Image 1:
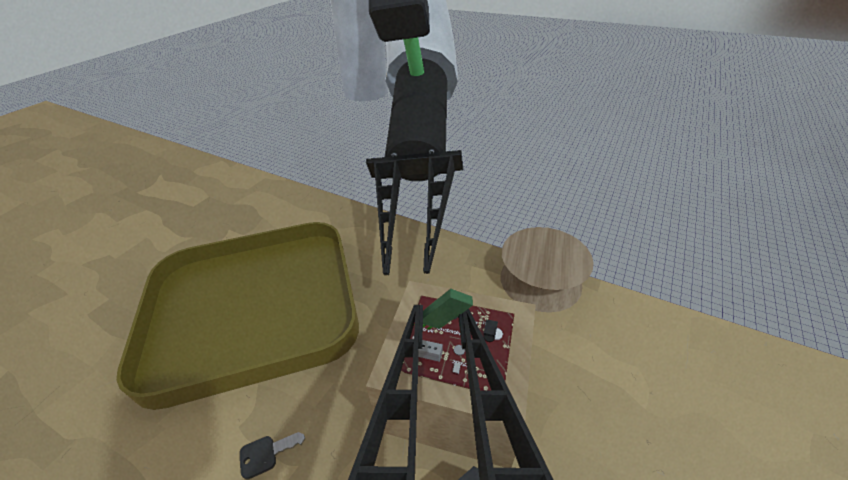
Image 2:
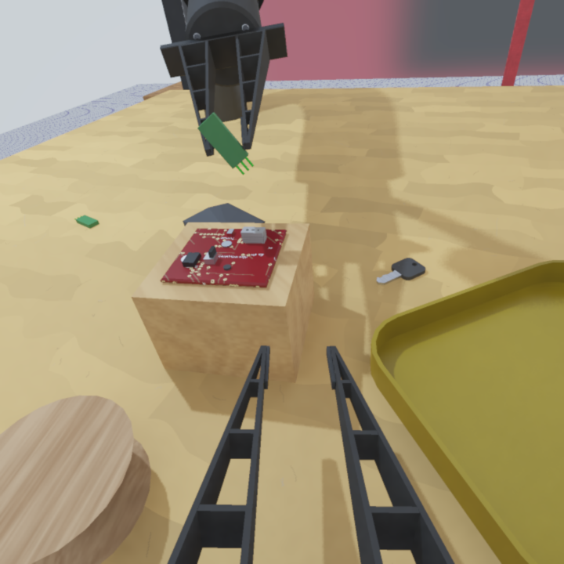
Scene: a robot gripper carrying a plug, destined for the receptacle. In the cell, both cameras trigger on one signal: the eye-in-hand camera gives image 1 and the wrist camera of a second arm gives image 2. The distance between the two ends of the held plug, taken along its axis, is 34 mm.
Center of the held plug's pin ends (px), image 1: (422, 326)
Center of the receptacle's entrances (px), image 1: (429, 346)
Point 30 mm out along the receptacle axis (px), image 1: (427, 314)
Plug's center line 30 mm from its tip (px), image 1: (457, 300)
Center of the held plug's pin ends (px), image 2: (248, 170)
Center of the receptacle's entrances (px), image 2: (253, 229)
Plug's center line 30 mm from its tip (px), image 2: (210, 126)
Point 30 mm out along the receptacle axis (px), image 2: (244, 182)
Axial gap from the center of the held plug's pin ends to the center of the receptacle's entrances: 32.6 mm
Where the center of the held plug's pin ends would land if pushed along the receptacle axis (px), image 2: (257, 221)
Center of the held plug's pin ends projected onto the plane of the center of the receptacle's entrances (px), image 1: (424, 362)
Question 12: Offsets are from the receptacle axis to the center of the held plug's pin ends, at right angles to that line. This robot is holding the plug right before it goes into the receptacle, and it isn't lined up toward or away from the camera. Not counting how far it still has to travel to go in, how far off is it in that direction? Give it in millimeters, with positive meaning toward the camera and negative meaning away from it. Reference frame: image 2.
-9.3 mm
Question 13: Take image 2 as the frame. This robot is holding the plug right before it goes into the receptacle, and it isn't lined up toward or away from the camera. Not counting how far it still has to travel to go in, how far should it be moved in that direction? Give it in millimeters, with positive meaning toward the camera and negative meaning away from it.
+9.3 mm
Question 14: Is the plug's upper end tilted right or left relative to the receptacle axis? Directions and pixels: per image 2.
Left
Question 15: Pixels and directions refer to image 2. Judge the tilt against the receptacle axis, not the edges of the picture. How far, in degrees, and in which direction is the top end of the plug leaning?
32° to the left
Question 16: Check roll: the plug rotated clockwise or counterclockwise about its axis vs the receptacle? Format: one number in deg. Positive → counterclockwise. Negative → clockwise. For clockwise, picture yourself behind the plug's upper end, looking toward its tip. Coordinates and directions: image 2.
+15
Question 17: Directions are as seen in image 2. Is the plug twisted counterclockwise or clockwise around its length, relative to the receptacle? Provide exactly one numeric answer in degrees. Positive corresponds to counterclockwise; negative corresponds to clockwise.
+15
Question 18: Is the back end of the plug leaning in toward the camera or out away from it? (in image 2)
away
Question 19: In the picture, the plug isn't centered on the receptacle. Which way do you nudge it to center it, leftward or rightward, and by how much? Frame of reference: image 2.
Leftward, 3.3 mm
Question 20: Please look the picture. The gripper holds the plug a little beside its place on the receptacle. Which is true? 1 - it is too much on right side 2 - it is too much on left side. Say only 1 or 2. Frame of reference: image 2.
1
